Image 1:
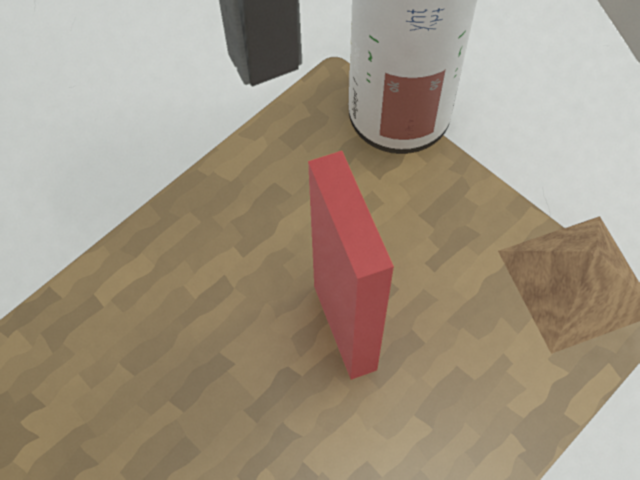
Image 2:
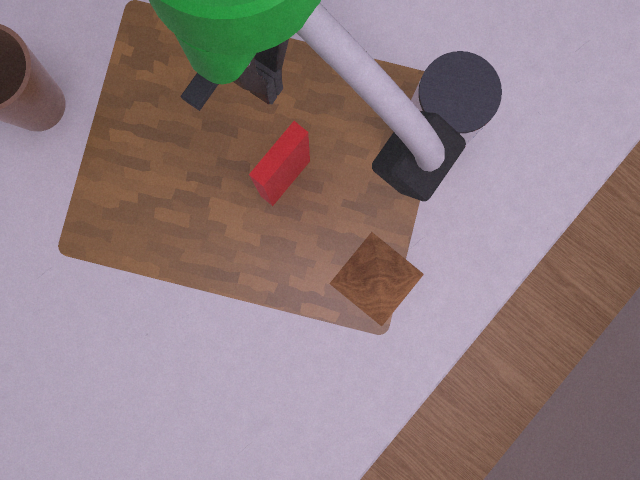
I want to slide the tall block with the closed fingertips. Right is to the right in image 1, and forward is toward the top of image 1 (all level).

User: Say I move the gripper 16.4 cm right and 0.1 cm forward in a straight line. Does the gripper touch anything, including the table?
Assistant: No.
